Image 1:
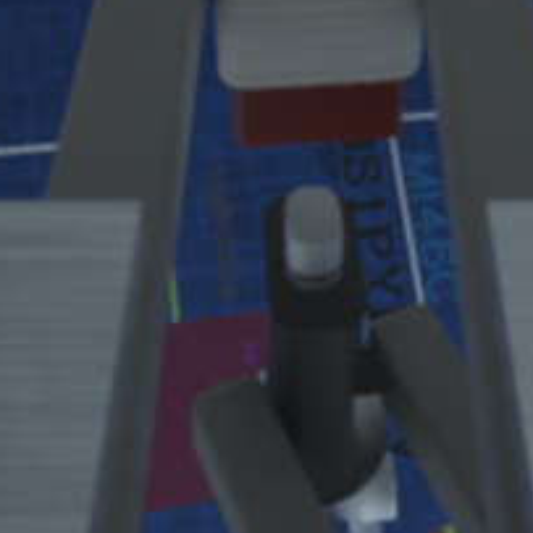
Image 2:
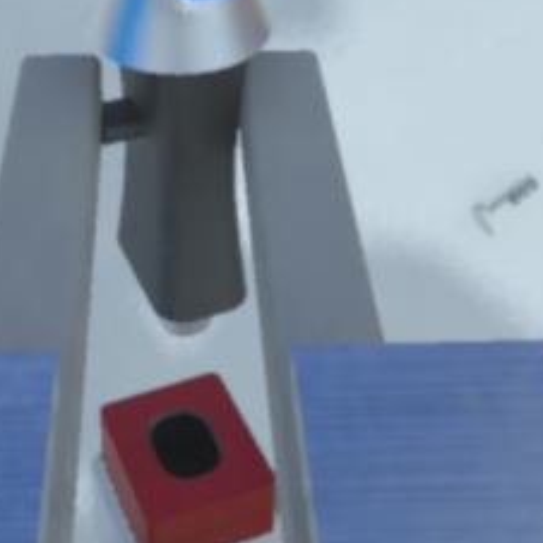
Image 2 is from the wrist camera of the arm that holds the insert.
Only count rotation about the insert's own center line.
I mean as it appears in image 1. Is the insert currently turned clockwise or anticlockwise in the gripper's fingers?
Clockwise
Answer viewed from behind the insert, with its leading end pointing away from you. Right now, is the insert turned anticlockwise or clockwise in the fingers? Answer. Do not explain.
Anticlockwise
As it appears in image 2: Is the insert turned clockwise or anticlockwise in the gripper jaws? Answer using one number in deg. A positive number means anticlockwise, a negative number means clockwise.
20.2
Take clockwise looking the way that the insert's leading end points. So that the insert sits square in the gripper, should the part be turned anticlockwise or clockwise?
Clockwise
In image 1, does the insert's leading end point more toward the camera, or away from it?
Toward
